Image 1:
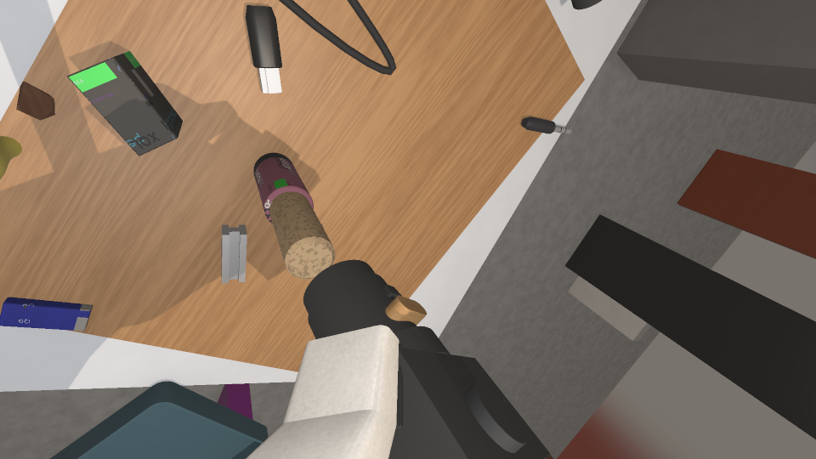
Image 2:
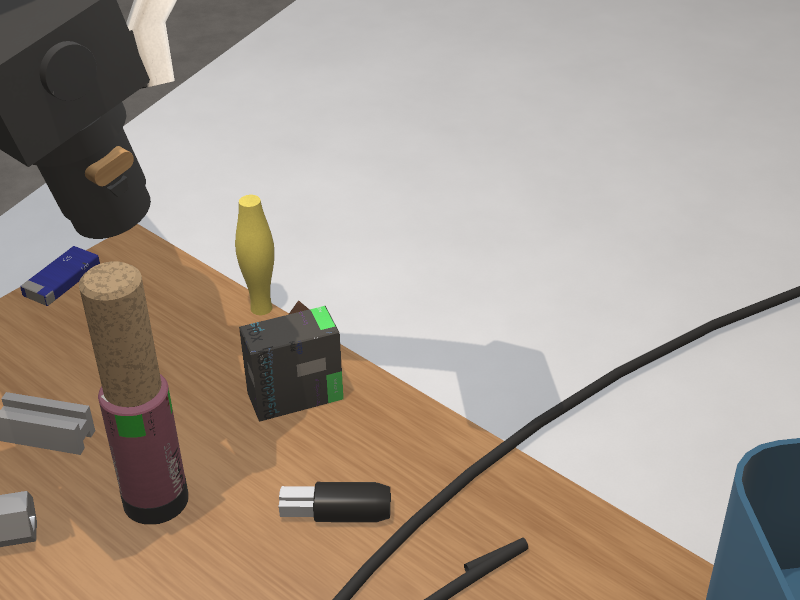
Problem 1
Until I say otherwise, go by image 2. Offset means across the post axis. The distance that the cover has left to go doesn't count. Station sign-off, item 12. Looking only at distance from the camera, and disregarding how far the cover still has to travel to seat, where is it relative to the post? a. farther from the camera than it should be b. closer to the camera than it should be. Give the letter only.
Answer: b

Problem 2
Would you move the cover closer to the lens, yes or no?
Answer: No

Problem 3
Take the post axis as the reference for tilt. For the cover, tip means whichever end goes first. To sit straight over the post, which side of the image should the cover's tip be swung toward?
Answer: Left

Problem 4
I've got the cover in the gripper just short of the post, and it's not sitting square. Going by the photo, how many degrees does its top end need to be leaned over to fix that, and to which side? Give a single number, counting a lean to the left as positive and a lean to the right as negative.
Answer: -12°

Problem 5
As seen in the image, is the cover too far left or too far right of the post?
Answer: Too far right

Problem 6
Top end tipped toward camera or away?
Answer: toward

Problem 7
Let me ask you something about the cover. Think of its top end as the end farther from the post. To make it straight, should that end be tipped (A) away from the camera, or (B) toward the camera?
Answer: A

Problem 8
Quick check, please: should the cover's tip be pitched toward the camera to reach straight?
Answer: Yes
